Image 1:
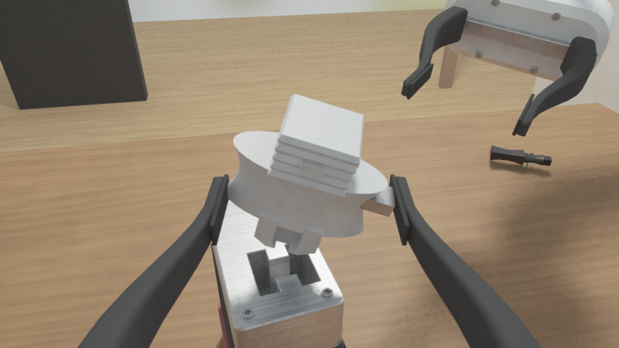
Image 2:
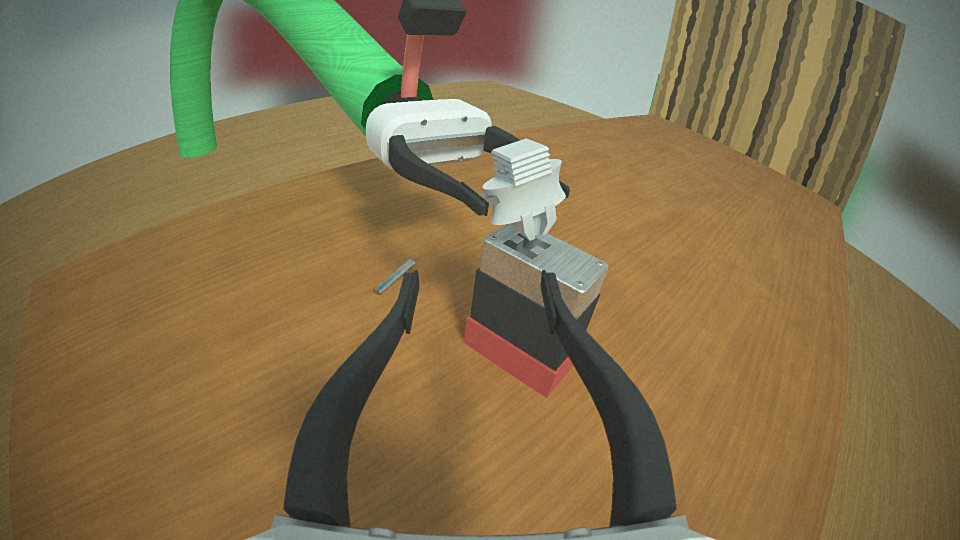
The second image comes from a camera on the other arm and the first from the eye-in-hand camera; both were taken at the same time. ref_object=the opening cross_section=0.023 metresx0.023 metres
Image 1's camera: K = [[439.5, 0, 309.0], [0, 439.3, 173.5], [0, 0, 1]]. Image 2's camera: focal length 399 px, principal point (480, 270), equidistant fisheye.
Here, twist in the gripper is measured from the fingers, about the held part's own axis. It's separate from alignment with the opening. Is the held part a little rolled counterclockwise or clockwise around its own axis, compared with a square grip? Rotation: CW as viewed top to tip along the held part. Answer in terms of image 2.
Clockwise
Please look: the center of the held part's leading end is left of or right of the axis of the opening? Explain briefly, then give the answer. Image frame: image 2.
Tip at (533, 233), opening at (527, 244)
Gap along the axis ≈ 10.9 mm
Pushed straight in, it lands at (530, 247)
Its miss has a component of 3.8 px right
Scale that way ≈ 1.58 px/mm
Offset = 3.8 / 1.58 = 2.4 mm
Final answer: Right
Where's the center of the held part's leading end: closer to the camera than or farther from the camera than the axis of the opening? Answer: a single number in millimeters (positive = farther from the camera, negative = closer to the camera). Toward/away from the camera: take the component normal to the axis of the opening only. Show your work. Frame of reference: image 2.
Image 2: tip at (533, 233), opening at (527, 244)
Image 1: tip at (284, 237), opening at (282, 266)
Let g be the gap along the axis, d the offset away from image 2's camera, and s the offset to the right in image 2
s ≈ 2.4 mm
In image 2 it looks 7.4 mm out along the axis: 0.85 g + 0.53 d = 7.4
In image 1 it looks 10.6 mm out along the axis: 0.71 g - 0.46 d + 0.54 s = 10.6
Solving: g = 10.9 mm, d = -3.5 mm
Final answer: -3.5
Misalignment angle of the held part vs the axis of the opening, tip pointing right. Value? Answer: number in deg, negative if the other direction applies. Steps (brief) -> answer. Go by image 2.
Tip at (533, 233)
50 mm back along its center line: (520, 157)
If it were straight, that would be at (549, 157)
The difference has a component of 27.6 px left
At about 1.81 px/mm, that's 27.6 / 1.81 = 15.2 mm
Its top leans asin(15.2 / 50) = 18° that way, so its tip points right
Final answer: 18
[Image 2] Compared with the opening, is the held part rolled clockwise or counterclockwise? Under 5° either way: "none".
Clockwise
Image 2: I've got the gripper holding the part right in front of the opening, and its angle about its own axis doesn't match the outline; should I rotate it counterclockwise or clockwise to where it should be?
Rotate it 26° counterclockwise.
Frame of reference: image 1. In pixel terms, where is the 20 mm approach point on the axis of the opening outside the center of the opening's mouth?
(280, 226)
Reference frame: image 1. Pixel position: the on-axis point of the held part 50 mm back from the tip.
(319, 138)
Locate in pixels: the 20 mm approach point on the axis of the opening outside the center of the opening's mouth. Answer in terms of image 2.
(532, 216)
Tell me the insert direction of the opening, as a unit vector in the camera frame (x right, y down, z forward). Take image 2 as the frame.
[-0.11, 0.79, 0.60]
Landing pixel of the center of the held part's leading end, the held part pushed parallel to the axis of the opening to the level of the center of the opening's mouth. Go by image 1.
(285, 258)
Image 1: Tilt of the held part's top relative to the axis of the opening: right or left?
Right
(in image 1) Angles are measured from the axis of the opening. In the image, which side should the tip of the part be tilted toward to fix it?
Right
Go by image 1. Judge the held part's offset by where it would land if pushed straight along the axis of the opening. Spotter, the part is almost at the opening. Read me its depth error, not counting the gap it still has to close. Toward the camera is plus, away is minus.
-4.1 mm
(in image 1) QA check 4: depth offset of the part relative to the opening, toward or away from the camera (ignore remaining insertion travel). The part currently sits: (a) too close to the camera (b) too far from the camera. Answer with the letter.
b
